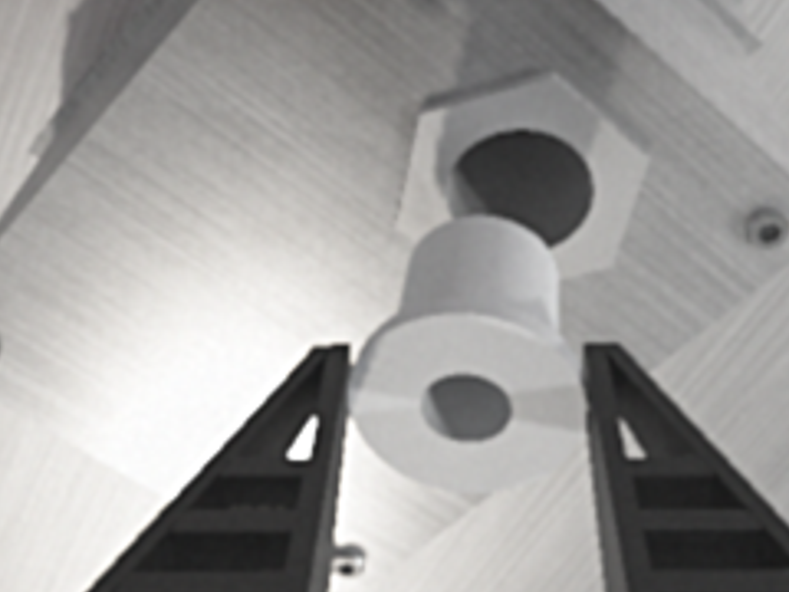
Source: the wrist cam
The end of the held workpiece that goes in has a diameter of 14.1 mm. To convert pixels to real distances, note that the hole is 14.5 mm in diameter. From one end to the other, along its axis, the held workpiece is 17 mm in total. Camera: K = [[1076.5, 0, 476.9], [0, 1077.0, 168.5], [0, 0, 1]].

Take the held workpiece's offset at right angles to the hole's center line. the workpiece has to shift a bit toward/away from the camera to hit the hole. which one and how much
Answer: toward, 4.5 mm

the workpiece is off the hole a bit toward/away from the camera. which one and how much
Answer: away, 4.5 mm

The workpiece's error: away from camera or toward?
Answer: Away from the camera.

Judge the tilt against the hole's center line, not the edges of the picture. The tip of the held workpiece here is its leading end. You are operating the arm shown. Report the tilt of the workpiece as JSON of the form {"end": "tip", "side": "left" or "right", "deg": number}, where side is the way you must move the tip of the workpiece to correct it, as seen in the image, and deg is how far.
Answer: {"end": "tip", "side": "left", "deg": 5.0}

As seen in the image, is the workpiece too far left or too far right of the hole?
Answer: Too far left

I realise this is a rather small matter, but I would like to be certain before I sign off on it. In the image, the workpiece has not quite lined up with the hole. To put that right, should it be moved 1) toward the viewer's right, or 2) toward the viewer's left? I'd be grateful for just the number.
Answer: 1

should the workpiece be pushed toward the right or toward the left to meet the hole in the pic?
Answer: toward the right
